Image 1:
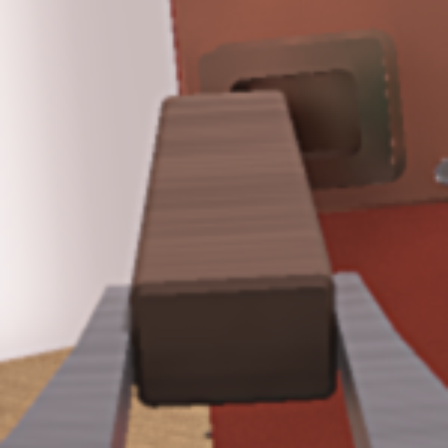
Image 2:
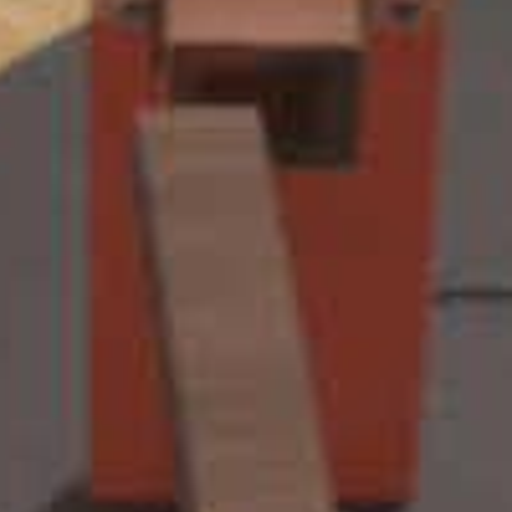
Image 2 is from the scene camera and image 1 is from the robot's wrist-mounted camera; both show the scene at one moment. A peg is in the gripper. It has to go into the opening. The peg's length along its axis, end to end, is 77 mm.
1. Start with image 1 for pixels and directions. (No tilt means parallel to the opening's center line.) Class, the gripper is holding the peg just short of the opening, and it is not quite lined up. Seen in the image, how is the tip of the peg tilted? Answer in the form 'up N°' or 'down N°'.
up 11°

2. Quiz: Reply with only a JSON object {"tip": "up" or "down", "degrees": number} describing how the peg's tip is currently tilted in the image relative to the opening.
{"tip": "up", "degrees": 11}

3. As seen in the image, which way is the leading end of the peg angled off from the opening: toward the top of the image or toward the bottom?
top

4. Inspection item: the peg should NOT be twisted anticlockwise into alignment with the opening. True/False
False

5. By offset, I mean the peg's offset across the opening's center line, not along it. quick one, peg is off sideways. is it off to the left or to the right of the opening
to the left

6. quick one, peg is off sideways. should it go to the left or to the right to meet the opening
to the right

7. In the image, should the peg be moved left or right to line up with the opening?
Right

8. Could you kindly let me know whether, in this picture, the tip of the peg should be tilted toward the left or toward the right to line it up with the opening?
The tip should be tilted toward the right.

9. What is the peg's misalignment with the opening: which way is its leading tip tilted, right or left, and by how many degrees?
Left, 8 degrees

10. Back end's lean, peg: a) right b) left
a

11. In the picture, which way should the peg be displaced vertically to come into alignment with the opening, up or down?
Up
